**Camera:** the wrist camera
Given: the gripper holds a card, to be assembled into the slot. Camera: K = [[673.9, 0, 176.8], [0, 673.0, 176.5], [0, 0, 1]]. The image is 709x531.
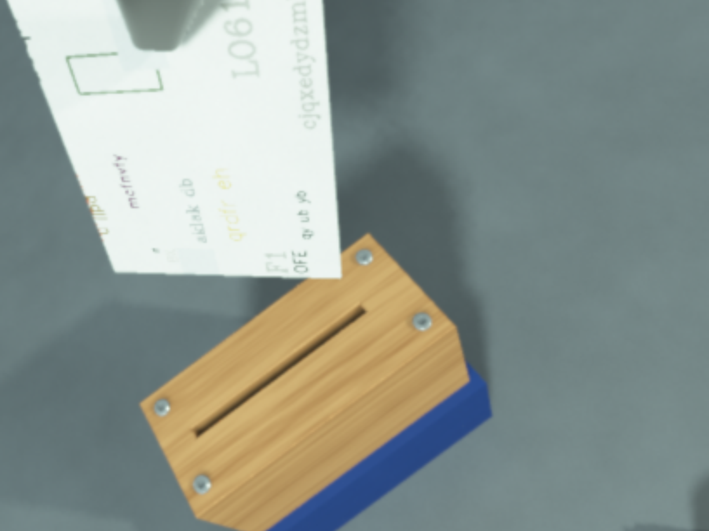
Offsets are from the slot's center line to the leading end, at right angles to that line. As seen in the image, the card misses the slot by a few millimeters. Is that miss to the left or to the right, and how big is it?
To the left, 2 mm

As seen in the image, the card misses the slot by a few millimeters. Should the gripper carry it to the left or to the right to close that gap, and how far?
To the right, 2 mm

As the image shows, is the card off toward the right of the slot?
No

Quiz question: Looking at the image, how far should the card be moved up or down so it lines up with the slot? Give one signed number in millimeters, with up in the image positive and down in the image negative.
-13 mm

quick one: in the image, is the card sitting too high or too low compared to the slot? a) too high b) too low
a

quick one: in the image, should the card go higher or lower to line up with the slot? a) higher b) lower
b

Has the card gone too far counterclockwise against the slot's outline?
No

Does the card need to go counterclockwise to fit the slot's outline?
Yes

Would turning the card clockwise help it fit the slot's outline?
No.

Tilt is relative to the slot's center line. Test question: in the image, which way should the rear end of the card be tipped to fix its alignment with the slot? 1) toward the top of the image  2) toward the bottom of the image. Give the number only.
2

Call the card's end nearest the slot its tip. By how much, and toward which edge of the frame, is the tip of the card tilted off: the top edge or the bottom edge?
16° toward the bottom edge

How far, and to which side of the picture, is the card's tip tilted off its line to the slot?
11° to the left

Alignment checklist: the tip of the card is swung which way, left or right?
left

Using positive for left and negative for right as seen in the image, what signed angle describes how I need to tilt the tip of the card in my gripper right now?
-11°
